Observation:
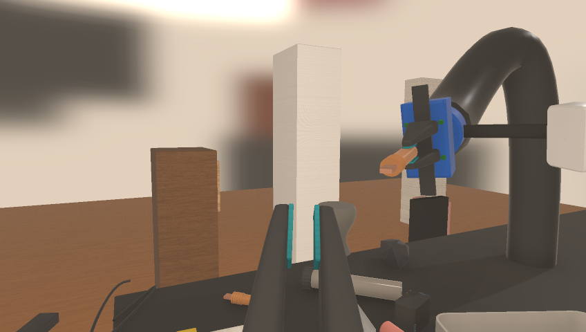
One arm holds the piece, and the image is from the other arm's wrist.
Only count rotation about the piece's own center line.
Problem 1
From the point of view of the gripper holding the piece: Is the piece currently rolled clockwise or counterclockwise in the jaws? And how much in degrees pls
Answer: counterclockwise, 3 degrees
